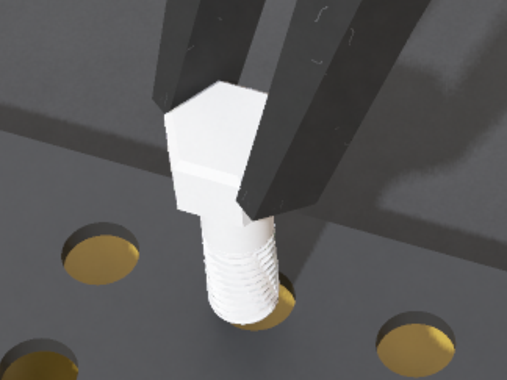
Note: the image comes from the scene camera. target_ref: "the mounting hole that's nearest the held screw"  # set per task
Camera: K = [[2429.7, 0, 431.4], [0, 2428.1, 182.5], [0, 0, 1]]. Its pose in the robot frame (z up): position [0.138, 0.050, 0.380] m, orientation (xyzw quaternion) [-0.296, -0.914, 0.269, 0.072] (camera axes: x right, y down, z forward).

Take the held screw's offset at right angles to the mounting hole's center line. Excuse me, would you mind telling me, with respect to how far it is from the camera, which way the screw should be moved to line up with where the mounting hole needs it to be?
Farther from the camera
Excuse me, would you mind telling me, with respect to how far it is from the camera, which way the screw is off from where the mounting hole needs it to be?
Too near the camera
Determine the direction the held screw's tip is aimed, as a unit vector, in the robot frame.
[0.08, 0.05, -0.99]
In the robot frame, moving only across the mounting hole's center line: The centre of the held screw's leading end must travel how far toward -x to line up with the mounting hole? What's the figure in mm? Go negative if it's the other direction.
2
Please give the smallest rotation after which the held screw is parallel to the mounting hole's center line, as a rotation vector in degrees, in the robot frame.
[0, 0, 0]
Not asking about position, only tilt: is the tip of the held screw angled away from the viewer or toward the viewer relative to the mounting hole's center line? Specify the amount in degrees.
0°
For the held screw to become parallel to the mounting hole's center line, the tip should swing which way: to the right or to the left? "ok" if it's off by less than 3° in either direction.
ok
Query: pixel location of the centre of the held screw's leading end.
(244, 296)
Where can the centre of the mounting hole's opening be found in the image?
(256, 297)
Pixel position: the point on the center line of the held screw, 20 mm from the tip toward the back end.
(237, 225)
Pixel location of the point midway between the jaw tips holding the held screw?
(231, 156)
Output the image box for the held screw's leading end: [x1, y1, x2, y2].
[209, 268, 278, 325]
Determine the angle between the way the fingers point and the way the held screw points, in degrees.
20°
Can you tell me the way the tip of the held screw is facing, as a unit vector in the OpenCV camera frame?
[-0.01, 0.61, 0.79]
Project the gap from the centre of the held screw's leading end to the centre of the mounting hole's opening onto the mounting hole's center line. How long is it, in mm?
2 mm
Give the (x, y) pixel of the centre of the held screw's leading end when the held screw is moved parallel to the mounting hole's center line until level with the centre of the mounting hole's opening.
(244, 304)
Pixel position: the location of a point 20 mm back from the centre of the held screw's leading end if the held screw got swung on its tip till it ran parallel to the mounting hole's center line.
(237, 224)
